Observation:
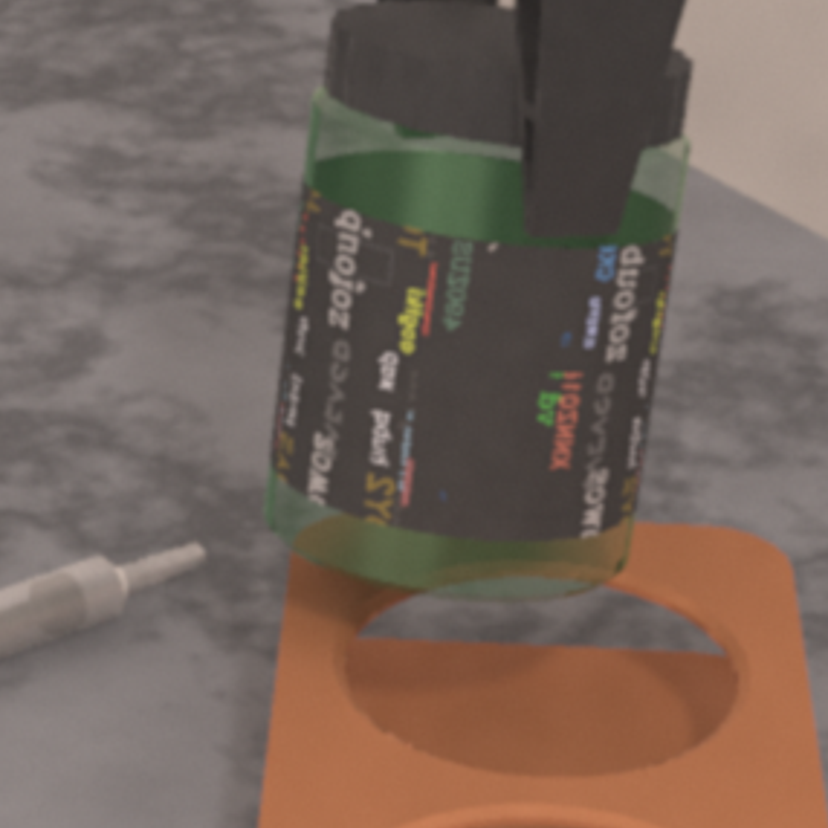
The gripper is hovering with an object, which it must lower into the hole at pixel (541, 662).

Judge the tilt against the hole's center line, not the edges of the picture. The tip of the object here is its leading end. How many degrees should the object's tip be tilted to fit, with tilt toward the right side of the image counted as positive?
5°
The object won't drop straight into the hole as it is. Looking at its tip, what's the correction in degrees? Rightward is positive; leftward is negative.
+5°
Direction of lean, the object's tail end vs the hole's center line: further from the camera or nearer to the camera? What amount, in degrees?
11° further
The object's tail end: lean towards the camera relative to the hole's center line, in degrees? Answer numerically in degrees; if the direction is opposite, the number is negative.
-11
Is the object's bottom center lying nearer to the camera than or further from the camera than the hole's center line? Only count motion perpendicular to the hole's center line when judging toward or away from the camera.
further
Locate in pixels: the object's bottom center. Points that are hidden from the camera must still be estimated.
[445, 540]
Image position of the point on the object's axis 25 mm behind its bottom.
[463, 406]
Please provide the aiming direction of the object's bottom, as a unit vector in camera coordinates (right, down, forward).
[-0.12, 0.95, 0.29]
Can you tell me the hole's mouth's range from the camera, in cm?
59.8 cm
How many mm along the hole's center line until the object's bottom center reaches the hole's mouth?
10.9 mm
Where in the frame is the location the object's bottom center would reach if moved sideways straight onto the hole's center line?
[544, 608]
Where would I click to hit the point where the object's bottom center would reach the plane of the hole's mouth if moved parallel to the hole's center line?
[443, 593]
